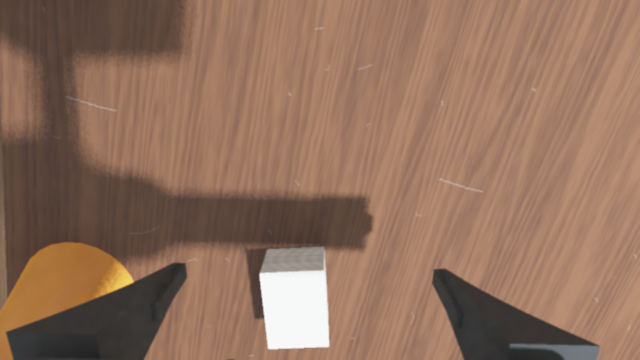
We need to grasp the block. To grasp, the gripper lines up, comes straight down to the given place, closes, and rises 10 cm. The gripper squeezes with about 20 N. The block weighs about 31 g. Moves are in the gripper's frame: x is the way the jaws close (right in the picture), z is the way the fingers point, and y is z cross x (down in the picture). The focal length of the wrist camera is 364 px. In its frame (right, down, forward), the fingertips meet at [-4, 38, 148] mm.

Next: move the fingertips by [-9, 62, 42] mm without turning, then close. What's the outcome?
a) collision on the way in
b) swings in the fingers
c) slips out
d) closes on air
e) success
e
